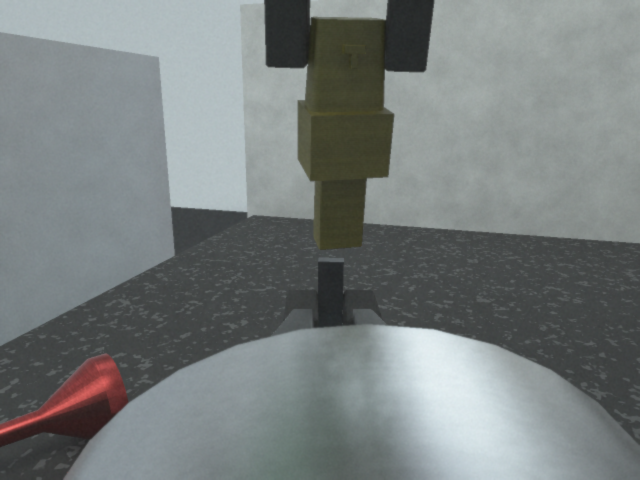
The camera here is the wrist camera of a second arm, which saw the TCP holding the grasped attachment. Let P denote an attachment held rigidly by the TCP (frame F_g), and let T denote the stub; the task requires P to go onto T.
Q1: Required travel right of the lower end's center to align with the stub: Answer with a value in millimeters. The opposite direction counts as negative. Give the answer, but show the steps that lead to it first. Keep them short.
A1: Lower end at [337, 241], stub at [331, 259]
Gap along the axis ≈ 6.6 mm
Pushed straight on, it lands at [336, 263]
Its miss has a component of 5.8 px right
Scale that way ≈ 3.35 px/mm
Offset = 5.8 / 3.35 = 1.7 mm
So: -1.7
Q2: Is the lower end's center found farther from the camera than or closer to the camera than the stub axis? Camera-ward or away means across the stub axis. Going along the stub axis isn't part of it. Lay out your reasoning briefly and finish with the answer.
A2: Lower end at [337, 241], stub at [331, 259]
Gap along the axis ≈ 6.6 mm
Pushed straight on, it lands at [336, 263]
Its miss has a component of 3.7 px closer to the camera
Scale that way ≈ 1.05 px/mm
Offset = 3.7 / 1.05 = 3.5 mm
So: Closer
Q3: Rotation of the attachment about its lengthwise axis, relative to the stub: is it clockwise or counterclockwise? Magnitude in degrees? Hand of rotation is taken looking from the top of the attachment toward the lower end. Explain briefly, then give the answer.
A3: Across its lower end, its midline runs from [315, 243] to [358, 240]
Matched to the stub, that would run from [315, 240] to [359, 243]
So it's rolled about 15° counterclockwise
So: Counterclockwise, 15 deg
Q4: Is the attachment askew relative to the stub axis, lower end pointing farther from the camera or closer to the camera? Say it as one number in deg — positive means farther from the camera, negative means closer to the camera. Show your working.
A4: If it were straight, the attachment would be seen about 74° from end-on
It's seen about 63° from end-on
Its top leans 74 - 63 = 11° closer to the camera, so its lower end points farther from the camera
So: 11
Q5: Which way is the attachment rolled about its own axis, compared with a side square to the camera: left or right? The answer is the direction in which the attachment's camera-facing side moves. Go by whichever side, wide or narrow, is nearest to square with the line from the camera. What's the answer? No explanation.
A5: Right
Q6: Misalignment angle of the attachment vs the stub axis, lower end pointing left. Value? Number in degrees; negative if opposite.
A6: 1
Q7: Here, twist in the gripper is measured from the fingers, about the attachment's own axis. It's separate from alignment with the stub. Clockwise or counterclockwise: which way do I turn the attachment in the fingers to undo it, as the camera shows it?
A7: clockwise
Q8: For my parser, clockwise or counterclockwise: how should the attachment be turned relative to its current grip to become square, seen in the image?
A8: clockwise
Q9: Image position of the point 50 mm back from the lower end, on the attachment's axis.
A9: [345, 59]
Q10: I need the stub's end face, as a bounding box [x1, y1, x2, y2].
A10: [318, 257, 343, 262]
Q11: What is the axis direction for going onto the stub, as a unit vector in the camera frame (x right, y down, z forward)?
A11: [-0.01, 0.96, 0.28]
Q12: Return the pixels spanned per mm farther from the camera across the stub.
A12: 1.0
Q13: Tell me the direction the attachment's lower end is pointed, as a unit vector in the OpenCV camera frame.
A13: [-0.02, 0.89, 0.46]
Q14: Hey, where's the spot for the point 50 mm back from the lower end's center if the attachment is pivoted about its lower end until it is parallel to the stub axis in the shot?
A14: [340, 58]
